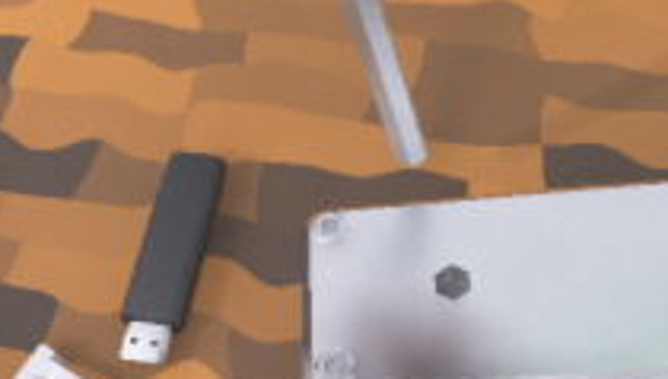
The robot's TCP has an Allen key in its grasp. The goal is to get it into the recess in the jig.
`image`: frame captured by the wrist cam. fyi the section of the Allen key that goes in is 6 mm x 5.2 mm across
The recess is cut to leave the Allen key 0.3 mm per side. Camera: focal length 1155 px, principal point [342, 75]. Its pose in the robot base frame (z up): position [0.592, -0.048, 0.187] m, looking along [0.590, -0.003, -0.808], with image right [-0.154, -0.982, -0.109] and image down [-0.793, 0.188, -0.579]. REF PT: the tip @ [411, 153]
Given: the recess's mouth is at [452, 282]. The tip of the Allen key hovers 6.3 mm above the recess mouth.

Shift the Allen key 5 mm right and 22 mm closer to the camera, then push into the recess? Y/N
No. Swing the Allen key's back end 6 degrees right, pivoting on its tip. Then make that move, and push it straight in.

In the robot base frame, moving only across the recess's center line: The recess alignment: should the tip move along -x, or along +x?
-x

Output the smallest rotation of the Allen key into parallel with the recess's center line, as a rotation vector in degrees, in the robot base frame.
[6, -1, 0]

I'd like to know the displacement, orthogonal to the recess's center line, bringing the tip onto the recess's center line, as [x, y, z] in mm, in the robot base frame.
[-22.3, -2.2, 0.0]

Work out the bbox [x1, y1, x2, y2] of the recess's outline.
[434, 264, 470, 300]

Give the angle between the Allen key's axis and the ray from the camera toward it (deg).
33 degrees

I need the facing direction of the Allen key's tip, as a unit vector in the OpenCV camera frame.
[0.22, 0.57, 0.79]

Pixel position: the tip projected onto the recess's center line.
[451, 265]

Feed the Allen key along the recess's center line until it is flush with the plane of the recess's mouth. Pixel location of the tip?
[414, 172]

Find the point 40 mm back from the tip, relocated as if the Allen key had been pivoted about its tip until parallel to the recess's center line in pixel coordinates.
[395, 9]

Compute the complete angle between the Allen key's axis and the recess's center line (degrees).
6 degrees
